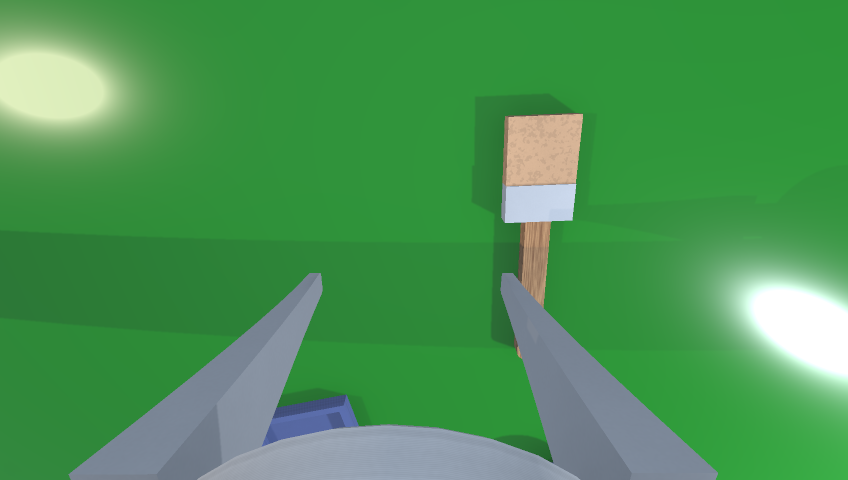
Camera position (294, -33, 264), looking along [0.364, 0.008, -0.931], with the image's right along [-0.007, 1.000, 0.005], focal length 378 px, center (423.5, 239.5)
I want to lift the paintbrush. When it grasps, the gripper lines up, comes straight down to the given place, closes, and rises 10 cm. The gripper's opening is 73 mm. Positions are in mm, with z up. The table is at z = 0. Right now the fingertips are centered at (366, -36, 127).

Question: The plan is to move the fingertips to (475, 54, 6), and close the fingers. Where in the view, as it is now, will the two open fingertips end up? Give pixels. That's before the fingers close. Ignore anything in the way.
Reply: (482, 332) and (572, 332)

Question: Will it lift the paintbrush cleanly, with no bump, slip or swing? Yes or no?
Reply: Yes

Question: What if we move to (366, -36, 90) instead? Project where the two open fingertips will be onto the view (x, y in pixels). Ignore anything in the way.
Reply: (340, 246) and (487, 246)

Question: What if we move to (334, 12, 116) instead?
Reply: (441, 198) and (621, 199)
